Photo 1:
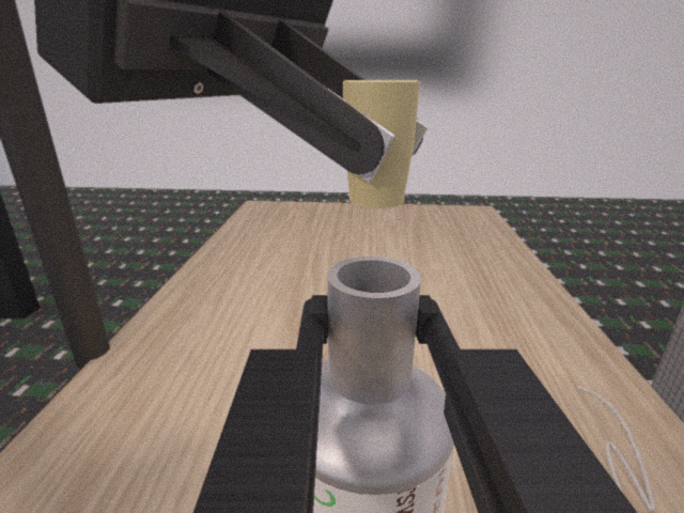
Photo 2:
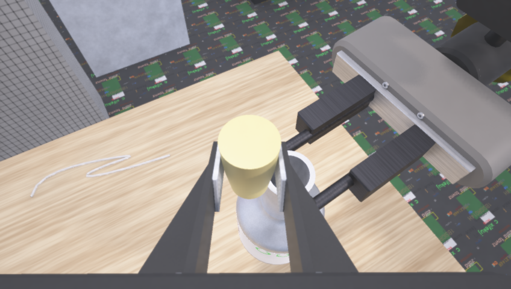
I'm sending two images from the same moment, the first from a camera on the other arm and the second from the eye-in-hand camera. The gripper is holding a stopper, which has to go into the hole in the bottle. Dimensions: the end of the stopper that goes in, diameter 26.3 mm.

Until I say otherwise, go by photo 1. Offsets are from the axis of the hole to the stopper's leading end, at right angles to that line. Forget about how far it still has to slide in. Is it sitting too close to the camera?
No
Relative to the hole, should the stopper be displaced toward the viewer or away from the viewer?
Toward the viewer
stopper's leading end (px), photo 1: (376, 200)
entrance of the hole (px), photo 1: (373, 275)
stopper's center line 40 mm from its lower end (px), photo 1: (380, 93)
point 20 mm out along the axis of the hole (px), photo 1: (375, 222)
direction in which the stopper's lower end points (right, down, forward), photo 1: [0.00, 0.91, 0.42]
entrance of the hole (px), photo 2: (289, 173)
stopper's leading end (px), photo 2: (249, 180)
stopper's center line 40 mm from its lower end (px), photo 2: (249, 145)
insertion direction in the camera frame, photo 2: [-0.02, 0.51, 0.86]
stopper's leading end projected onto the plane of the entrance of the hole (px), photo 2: (249, 193)
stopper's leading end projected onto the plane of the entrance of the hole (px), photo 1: (374, 244)
